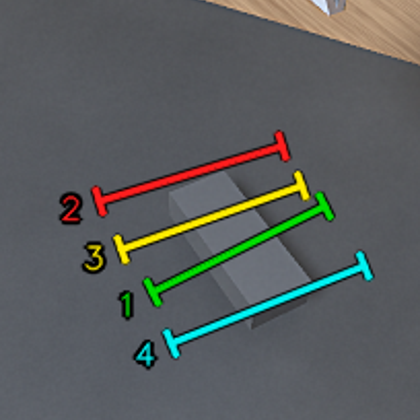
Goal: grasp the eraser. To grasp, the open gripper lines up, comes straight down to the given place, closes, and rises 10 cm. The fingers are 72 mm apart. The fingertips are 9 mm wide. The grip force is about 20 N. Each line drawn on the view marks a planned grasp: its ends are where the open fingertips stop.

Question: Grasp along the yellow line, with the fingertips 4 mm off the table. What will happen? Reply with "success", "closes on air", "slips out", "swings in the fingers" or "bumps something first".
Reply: success
